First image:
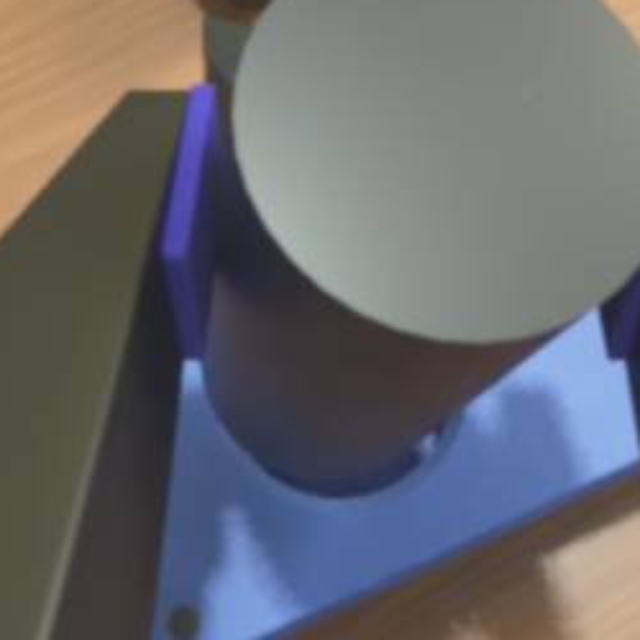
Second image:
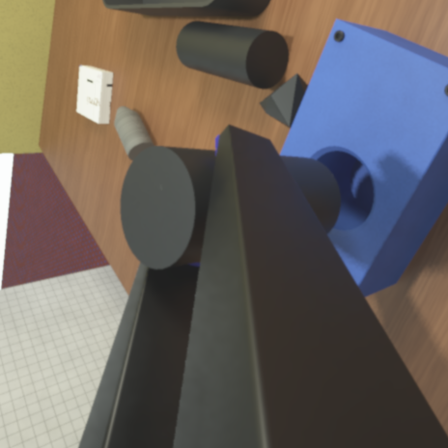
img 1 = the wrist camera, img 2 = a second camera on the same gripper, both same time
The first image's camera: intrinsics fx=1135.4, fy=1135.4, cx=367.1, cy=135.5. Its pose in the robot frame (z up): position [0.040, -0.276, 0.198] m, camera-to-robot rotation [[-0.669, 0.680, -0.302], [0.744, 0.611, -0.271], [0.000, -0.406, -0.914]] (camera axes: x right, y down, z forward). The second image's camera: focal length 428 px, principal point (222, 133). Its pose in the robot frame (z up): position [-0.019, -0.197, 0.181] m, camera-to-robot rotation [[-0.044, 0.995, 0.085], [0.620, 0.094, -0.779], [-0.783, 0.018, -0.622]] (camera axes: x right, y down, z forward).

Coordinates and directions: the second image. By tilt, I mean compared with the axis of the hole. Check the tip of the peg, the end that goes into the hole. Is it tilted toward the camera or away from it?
Away from it
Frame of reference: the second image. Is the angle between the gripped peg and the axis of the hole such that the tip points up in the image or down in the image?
down
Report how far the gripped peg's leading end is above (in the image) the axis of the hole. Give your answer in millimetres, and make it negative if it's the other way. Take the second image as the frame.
-1.1
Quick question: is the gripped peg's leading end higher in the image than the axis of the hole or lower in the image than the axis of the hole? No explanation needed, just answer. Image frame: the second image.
lower
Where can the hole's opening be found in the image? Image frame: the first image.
(339, 377)
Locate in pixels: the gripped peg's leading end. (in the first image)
(326, 350)
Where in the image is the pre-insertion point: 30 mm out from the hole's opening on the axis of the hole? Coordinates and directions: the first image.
(333, 323)
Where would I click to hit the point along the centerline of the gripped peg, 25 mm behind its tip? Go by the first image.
(358, 296)
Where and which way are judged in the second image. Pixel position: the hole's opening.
(335, 190)
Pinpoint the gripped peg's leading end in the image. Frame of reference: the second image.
(302, 199)
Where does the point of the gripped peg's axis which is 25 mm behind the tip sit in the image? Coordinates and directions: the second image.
(261, 201)
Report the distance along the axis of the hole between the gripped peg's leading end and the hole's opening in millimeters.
19.3 mm
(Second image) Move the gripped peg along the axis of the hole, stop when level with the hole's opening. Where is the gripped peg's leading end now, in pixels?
(334, 193)
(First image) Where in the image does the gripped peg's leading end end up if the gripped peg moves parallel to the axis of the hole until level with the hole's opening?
(331, 382)
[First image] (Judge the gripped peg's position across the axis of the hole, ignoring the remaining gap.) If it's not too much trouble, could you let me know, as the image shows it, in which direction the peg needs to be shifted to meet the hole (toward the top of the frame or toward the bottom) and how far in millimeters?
Toward the top of the frame, 0.7 mm
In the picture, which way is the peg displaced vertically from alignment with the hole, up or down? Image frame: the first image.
Down
